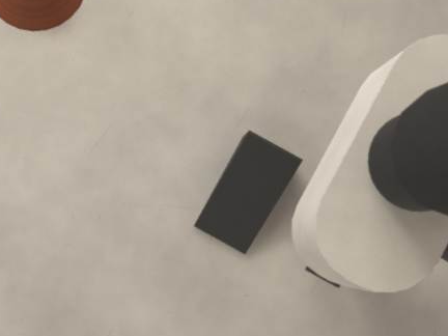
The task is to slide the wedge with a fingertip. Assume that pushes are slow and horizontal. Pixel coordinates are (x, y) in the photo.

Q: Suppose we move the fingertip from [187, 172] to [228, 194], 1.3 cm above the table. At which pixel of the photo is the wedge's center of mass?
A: [252, 181]

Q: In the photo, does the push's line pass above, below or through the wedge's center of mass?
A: Below it

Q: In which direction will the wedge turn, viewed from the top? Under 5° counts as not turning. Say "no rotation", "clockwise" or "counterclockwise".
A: counterclockwise
